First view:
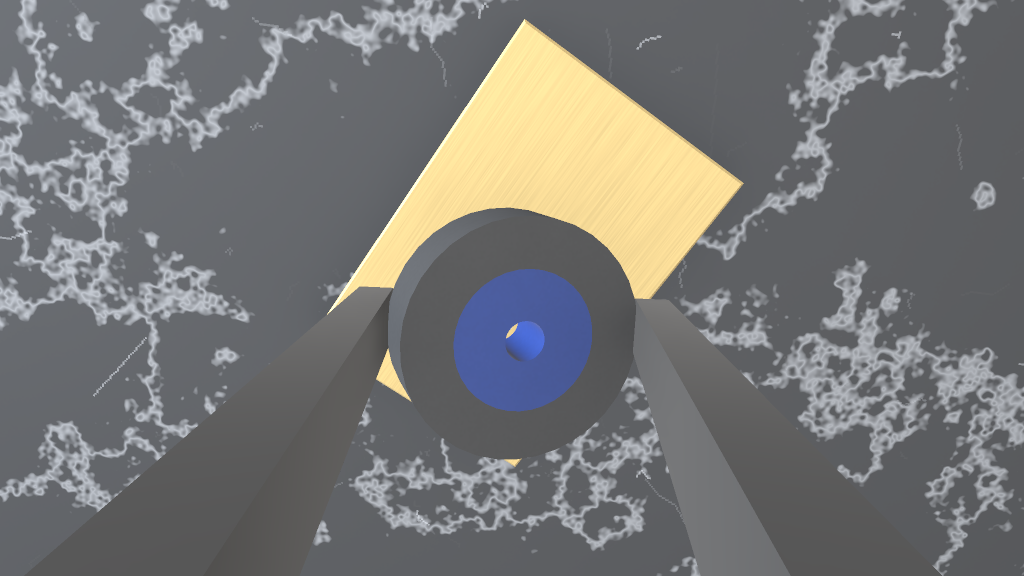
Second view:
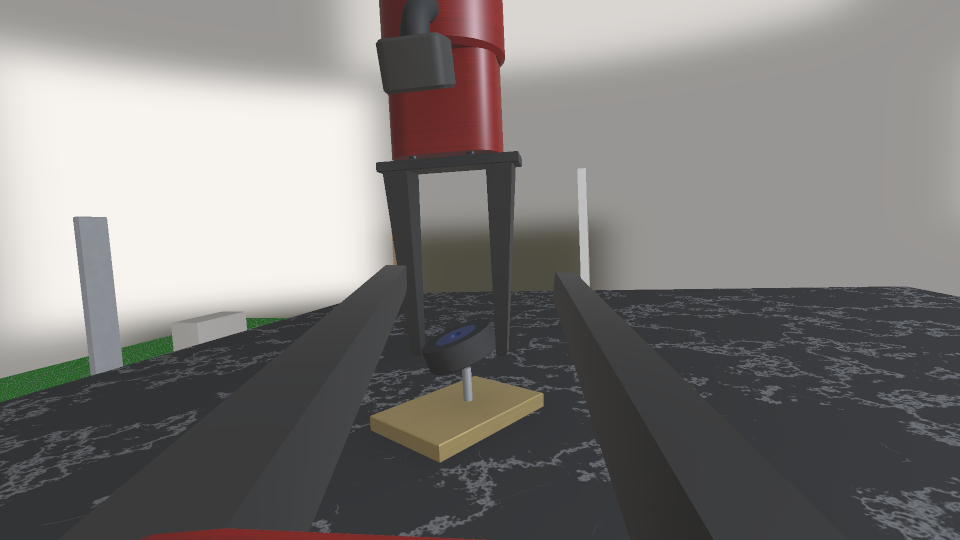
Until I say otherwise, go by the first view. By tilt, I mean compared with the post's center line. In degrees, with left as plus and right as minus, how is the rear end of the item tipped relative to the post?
-19°
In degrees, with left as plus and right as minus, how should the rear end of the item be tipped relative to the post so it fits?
+19°
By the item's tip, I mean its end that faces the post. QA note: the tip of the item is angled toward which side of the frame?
Left
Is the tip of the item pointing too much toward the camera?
No
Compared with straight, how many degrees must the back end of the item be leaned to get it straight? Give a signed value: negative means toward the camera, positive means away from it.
+7°
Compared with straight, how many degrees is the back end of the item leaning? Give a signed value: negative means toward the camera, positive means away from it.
-7°
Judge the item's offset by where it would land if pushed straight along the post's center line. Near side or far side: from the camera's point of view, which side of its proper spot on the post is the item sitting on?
Near side
